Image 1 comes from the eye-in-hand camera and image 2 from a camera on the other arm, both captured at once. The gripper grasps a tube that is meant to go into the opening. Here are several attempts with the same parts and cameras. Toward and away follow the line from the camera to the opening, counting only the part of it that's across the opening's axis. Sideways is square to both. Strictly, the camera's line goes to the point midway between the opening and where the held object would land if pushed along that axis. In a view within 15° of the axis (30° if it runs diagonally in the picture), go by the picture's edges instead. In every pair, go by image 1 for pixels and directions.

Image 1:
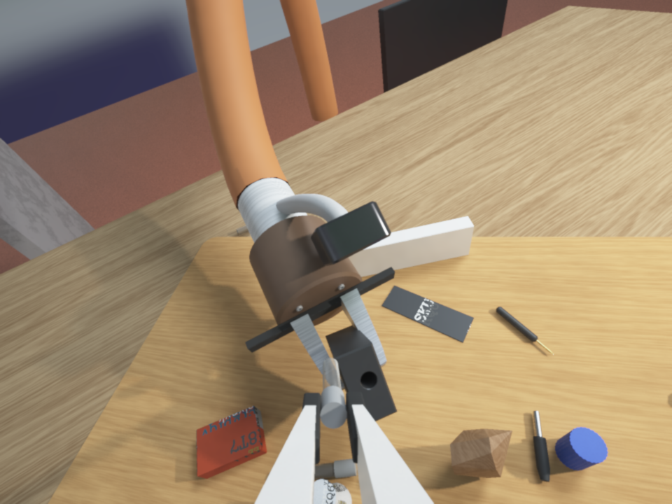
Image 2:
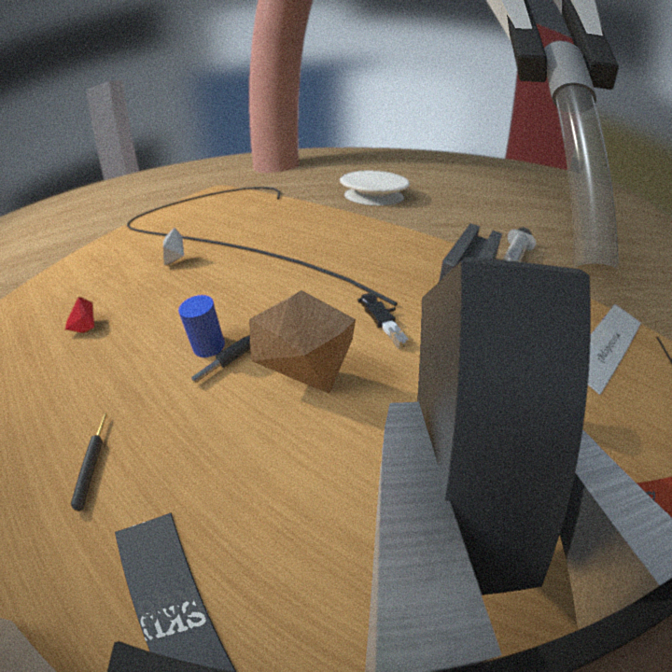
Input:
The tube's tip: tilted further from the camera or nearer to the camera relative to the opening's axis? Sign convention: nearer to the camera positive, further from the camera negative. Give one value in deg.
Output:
1

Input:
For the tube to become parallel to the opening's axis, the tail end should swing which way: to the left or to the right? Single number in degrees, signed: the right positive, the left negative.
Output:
6

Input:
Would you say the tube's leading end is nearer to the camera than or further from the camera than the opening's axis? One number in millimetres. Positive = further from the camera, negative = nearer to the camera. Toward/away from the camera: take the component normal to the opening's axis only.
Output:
-18.9
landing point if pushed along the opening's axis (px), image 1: (330, 364)
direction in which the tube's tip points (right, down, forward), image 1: [-0.04, -0.01, 1.00]

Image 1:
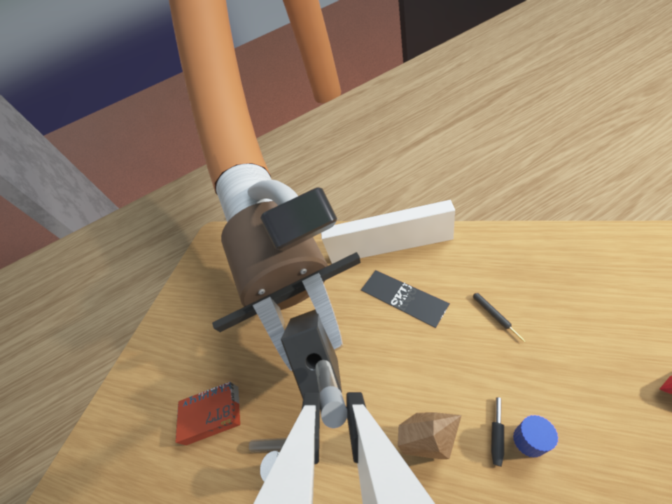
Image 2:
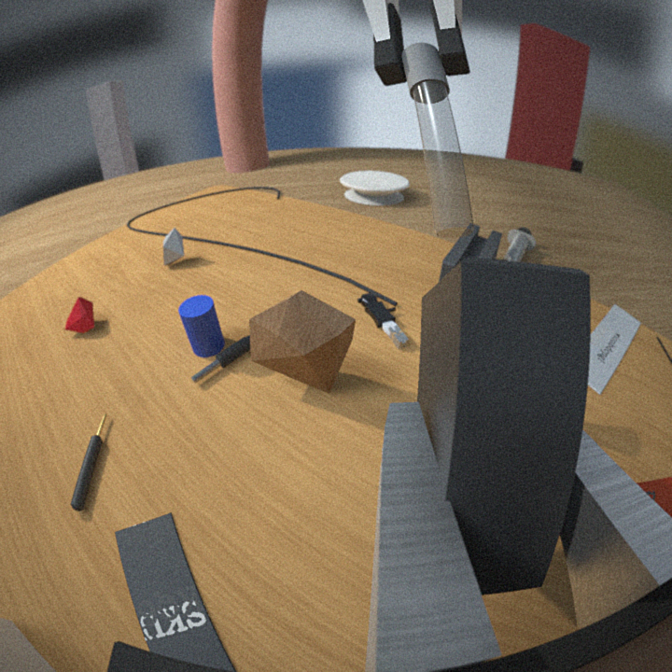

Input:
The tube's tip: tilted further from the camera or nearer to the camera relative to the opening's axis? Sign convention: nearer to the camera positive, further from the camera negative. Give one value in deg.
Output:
-2

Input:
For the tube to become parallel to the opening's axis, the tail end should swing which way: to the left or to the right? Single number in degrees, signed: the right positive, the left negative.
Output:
-5

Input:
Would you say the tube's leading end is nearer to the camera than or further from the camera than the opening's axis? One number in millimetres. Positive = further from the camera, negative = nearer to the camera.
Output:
-0.5
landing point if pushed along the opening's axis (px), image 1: (323, 360)
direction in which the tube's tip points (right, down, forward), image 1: [-0.12, 0.02, 0.99]

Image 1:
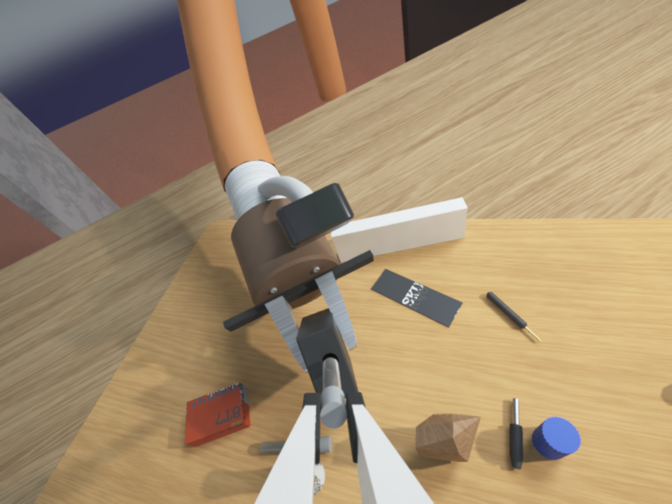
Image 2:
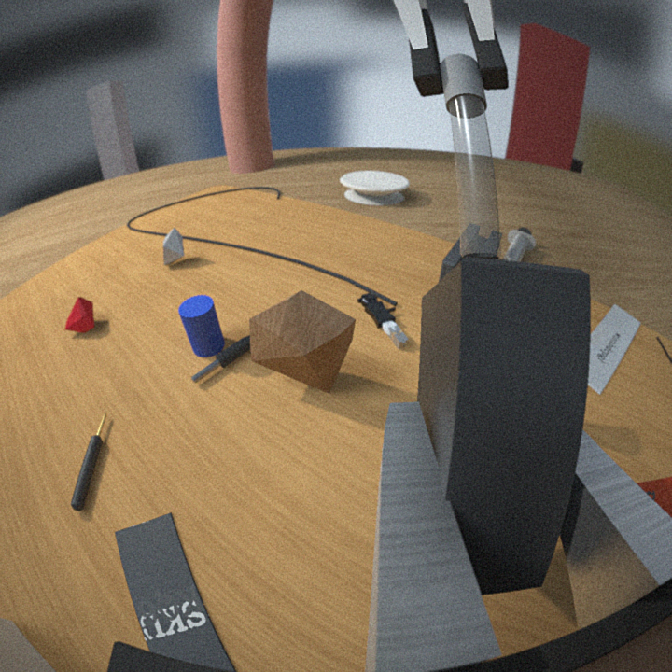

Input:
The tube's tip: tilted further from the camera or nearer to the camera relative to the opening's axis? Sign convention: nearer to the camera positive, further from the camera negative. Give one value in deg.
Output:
0

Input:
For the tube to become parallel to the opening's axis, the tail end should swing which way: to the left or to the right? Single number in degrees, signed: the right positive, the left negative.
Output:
0

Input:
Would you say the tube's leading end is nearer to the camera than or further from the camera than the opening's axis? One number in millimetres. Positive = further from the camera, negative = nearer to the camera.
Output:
0.0
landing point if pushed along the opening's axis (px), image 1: (330, 361)
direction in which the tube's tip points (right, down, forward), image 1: [-0.04, -0.01, 1.00]

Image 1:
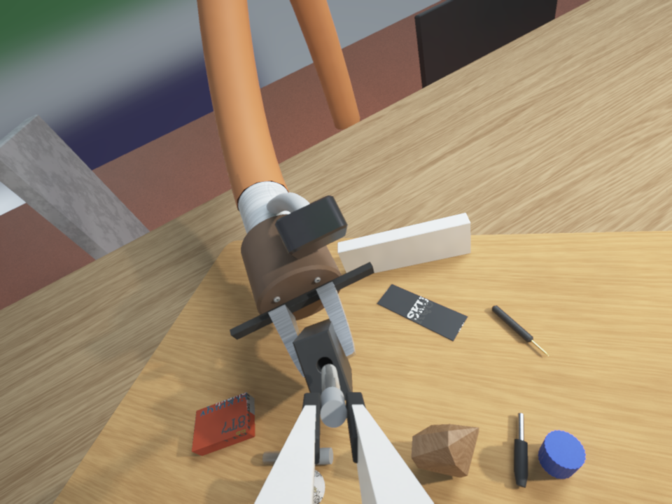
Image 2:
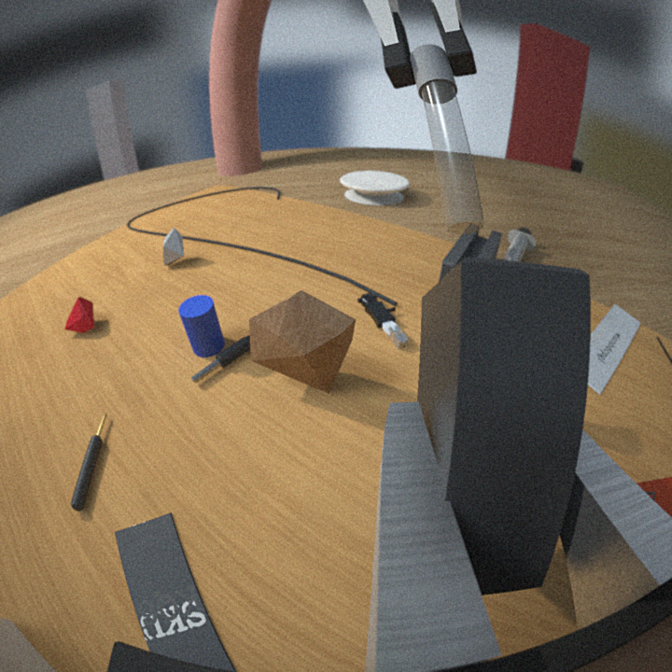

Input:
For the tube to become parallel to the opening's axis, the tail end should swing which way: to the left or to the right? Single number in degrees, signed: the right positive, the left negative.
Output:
-5
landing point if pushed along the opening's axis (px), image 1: (330, 365)
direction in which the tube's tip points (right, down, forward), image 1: [-0.06, 0.07, 1.00]
